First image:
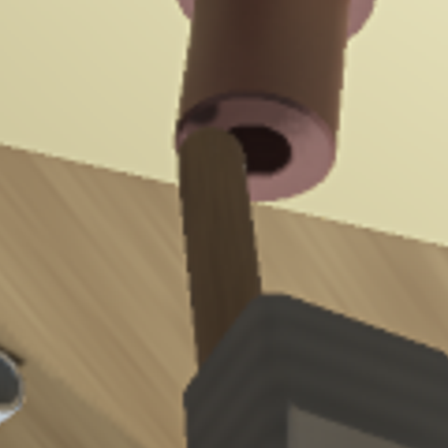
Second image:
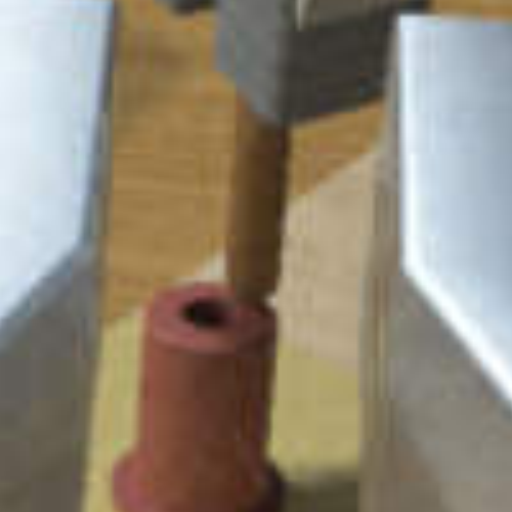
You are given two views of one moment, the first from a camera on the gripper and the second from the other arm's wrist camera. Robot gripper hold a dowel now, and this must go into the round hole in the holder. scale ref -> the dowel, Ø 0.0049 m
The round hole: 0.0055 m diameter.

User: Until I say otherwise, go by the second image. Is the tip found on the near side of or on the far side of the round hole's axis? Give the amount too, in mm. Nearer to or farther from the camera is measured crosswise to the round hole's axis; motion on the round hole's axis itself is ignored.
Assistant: far side, 2 mm
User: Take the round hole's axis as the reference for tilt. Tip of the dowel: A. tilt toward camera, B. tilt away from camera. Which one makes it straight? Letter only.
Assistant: A
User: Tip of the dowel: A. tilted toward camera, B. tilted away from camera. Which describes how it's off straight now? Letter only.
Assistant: B
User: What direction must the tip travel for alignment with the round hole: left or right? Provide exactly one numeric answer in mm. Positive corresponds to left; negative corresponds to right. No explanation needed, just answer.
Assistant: +3
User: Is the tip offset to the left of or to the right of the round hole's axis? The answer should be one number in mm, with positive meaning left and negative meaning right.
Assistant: -3
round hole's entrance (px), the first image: (254,151)
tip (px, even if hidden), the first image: (207,138)
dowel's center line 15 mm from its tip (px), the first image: (225,285)
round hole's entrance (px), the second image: (212,313)
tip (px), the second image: (251,297)
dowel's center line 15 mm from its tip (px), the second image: (260,162)
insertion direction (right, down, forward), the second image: [-0.08, 0.93, 0.37]
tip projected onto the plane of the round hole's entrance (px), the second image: (250,305)
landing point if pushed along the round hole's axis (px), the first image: (209,130)
